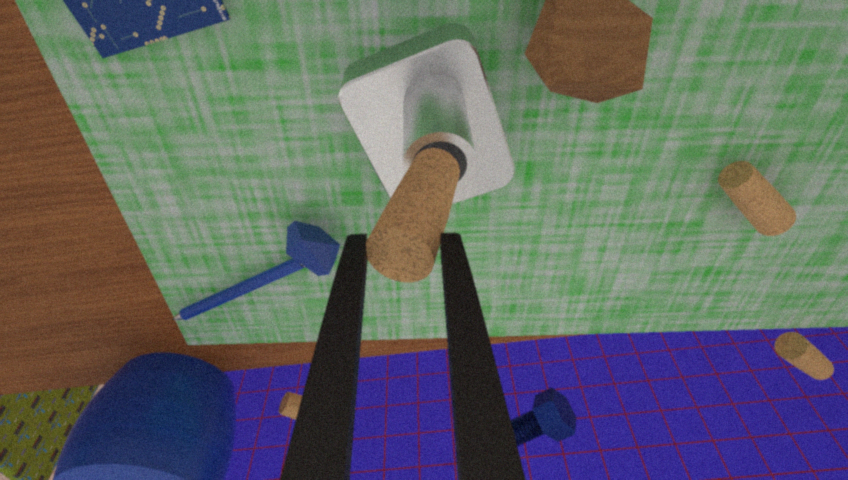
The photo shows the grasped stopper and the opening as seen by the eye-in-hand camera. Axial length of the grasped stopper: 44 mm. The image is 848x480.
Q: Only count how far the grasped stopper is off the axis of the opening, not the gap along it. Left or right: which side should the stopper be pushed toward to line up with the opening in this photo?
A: right
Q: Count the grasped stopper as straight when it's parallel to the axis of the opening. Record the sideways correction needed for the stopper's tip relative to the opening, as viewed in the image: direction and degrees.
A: Left, 16°
